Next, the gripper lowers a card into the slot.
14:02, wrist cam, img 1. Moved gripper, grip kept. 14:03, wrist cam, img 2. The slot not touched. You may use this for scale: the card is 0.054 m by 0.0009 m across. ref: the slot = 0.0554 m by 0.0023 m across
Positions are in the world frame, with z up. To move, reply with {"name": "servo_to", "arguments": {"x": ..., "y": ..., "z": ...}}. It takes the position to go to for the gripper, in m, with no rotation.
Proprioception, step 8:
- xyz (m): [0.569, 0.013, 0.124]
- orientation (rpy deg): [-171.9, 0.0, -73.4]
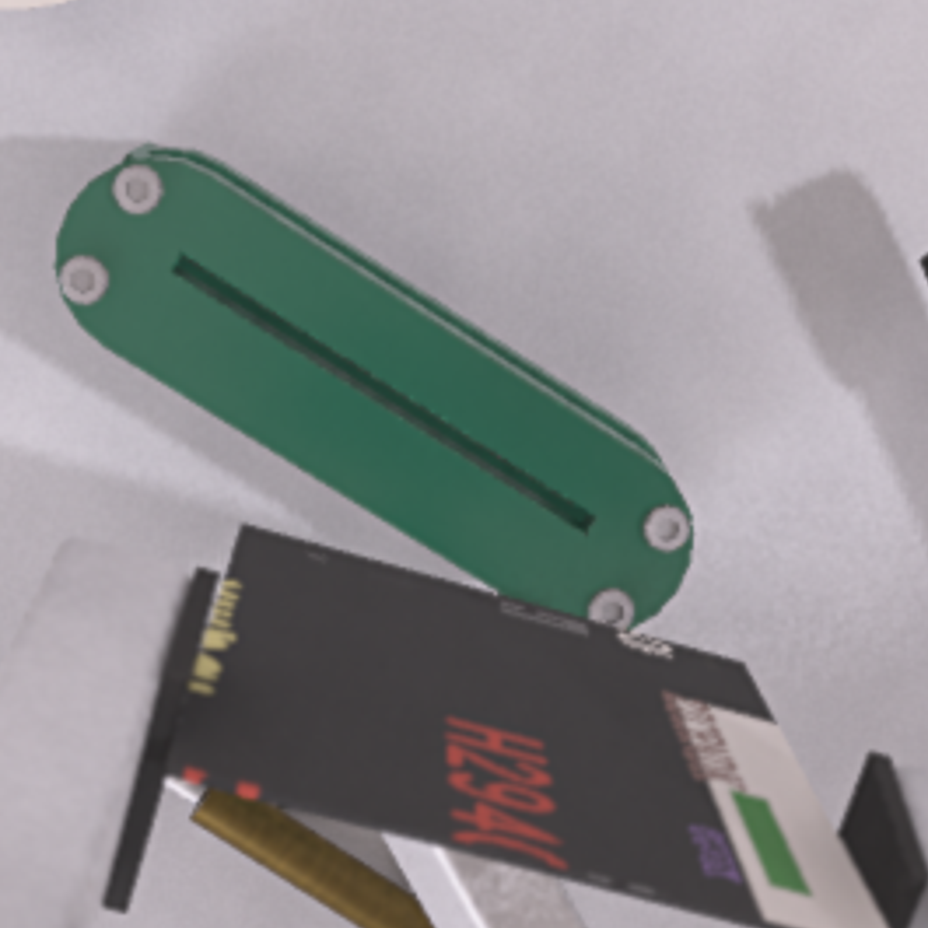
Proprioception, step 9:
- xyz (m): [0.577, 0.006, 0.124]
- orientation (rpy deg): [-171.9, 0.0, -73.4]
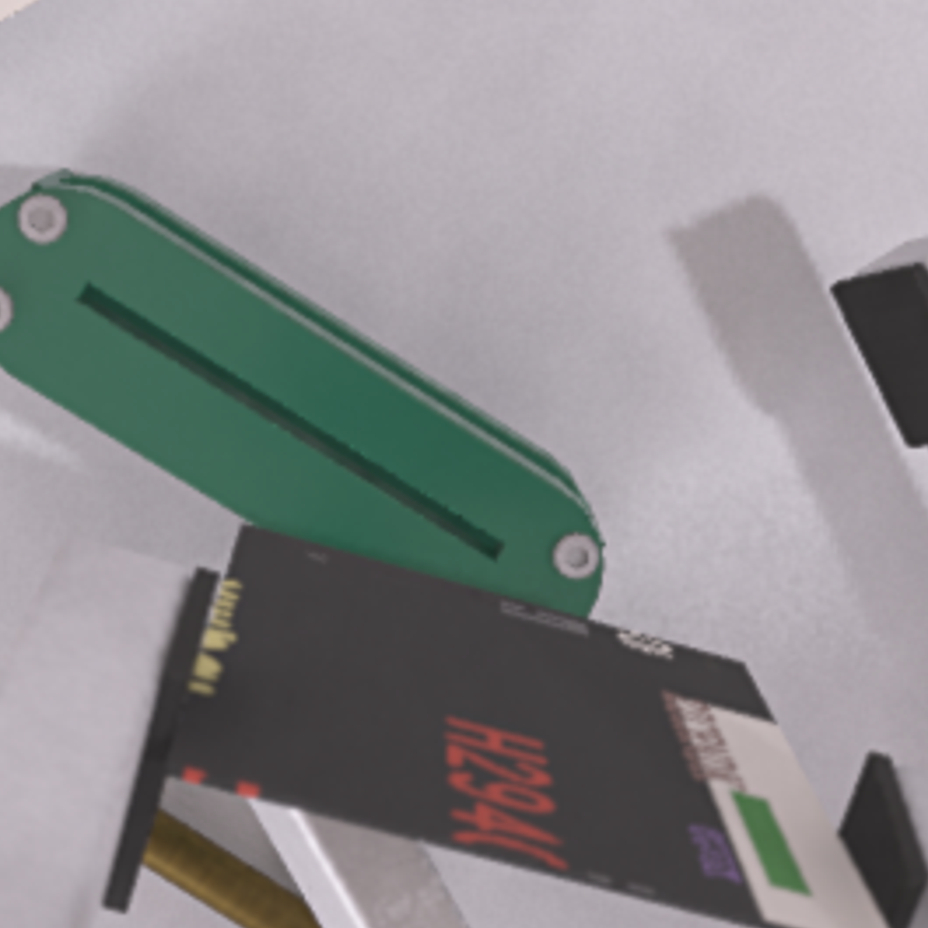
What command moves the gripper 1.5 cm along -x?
{"name": "servo_to", "arguments": {"x": 0.562, "y": 0.006, "z": 0.124}}

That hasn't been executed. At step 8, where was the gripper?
[0.569, 0.013, 0.124]
